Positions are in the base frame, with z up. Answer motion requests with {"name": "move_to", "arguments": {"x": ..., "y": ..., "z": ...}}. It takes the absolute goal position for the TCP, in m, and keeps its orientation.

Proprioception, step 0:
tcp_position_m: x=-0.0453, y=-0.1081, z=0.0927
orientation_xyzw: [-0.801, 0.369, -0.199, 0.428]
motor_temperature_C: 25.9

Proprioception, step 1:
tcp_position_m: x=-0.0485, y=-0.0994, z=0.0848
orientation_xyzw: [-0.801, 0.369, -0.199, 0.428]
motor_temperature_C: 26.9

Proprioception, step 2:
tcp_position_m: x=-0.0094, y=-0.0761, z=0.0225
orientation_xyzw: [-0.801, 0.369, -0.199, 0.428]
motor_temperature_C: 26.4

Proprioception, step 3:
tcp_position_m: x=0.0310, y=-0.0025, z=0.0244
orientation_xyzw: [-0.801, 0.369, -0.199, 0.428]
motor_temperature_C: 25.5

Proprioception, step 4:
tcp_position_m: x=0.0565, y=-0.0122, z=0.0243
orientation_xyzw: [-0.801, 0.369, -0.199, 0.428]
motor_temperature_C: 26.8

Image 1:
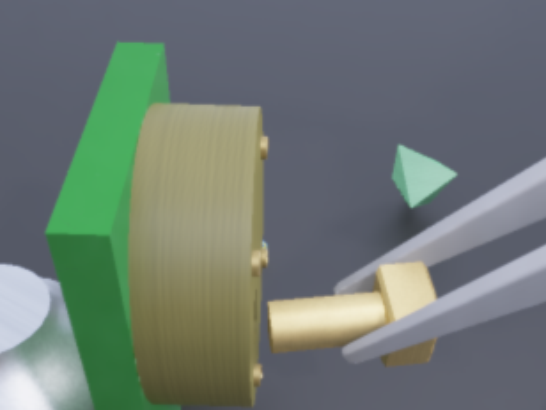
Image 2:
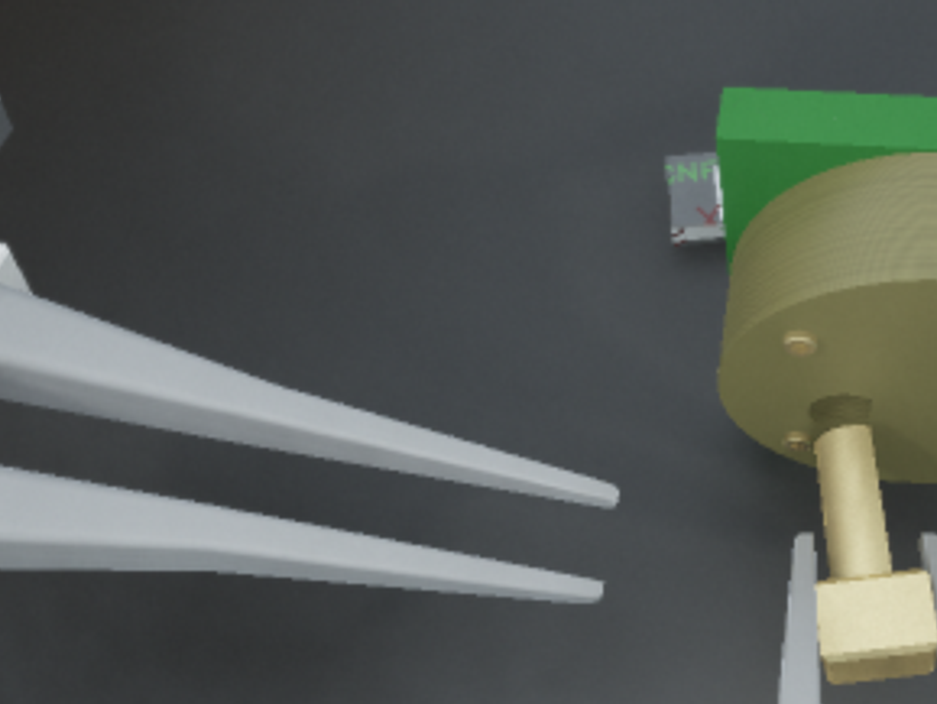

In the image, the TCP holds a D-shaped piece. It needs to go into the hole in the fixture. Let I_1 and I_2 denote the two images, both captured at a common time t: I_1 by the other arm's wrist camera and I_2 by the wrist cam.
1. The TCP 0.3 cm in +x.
{"name": "move_to", "arguments": {"x": 0.0595, "y": -0.0122, "z": 0.0243}}
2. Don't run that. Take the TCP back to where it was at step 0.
{"name": "move_to", "arguments": {"x": -0.0453, "y": -0.1081, "z": 0.0927}}
